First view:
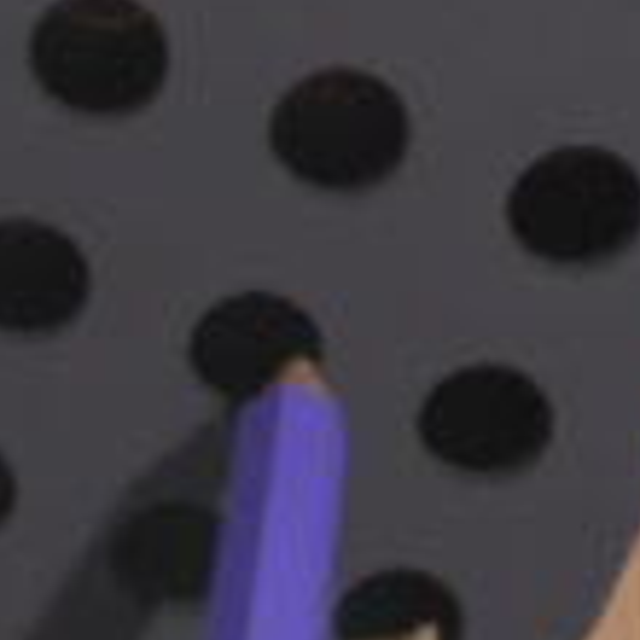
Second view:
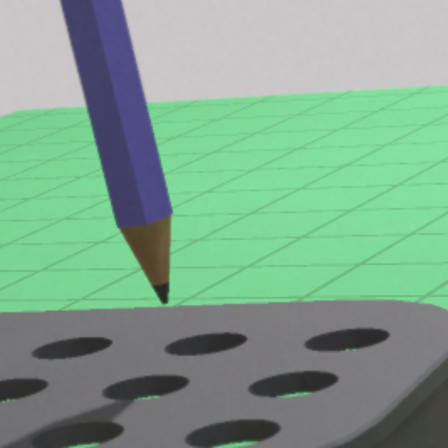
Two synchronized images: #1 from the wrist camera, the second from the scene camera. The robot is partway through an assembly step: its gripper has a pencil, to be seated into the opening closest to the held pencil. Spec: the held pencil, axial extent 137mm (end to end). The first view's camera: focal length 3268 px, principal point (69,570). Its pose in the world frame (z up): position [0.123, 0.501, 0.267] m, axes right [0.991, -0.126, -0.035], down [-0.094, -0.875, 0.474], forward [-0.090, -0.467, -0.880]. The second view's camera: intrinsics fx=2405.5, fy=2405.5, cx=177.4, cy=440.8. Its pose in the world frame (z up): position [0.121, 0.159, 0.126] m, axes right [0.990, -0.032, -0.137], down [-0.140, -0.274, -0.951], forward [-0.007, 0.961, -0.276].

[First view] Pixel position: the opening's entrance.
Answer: (255,354)
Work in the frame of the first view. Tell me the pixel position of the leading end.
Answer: (302,357)
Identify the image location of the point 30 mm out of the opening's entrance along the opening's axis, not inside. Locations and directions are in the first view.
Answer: (262,559)
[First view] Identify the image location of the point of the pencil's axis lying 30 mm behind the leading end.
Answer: (269,597)
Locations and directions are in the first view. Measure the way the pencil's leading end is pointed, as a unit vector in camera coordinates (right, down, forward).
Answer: [0.12, -0.52, 0.84]
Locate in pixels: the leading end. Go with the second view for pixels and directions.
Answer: (165,303)
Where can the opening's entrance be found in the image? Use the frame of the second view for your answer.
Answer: (145,387)
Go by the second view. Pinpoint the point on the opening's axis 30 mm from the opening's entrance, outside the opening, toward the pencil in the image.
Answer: (104,108)
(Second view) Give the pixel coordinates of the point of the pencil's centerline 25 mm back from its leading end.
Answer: (109,77)
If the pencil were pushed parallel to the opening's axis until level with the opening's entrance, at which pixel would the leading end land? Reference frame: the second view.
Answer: (175,375)
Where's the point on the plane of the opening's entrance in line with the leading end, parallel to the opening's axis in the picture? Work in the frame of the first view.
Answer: (299,308)
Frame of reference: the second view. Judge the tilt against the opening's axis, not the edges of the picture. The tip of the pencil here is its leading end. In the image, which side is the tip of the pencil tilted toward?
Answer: Right
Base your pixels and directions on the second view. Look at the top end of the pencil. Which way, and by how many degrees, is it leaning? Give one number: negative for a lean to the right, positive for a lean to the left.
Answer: +6°
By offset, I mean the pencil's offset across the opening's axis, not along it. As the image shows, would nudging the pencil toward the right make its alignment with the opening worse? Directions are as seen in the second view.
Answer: Yes
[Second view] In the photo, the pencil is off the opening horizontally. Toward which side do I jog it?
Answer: The left side
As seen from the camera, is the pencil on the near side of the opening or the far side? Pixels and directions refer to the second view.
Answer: far
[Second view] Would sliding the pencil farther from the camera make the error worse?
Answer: Yes
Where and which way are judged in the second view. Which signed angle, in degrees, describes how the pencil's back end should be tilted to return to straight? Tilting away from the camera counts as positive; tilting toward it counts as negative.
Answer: +3°
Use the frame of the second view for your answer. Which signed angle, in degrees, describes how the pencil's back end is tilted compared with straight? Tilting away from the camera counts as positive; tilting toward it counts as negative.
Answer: -3°
